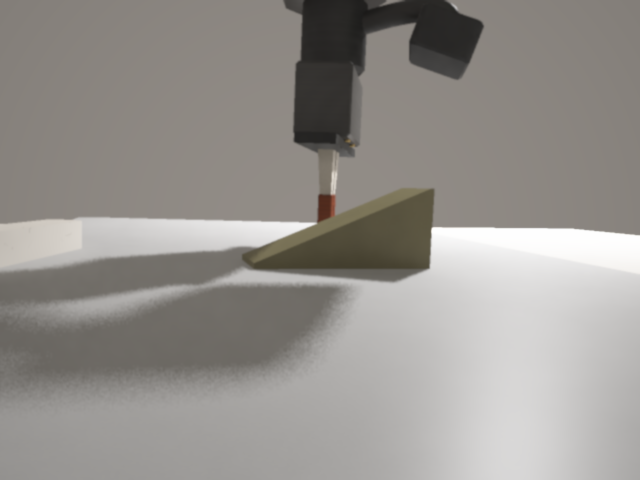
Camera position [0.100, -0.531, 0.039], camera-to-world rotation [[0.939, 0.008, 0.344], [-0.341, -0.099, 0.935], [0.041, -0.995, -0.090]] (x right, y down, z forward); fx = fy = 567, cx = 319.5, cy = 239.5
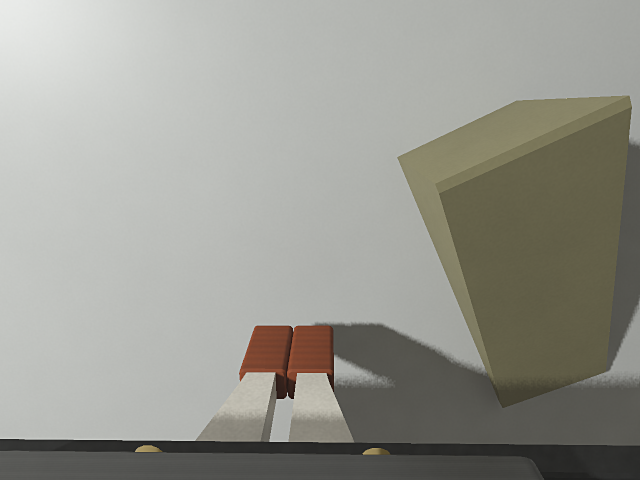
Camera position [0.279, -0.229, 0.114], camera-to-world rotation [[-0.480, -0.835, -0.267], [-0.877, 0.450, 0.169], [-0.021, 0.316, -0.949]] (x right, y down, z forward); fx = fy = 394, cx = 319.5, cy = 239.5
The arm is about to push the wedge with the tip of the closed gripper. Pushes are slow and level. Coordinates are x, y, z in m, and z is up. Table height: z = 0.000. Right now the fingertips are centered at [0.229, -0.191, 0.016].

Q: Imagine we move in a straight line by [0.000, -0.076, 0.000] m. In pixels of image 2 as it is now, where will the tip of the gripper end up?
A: [553, 215]

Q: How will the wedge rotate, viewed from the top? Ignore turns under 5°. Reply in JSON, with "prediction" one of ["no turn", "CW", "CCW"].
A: {"prediction": "CW"}

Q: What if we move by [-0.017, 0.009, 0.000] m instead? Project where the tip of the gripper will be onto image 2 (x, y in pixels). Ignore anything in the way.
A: [297, 393]

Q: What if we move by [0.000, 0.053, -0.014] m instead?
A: [163, 378]
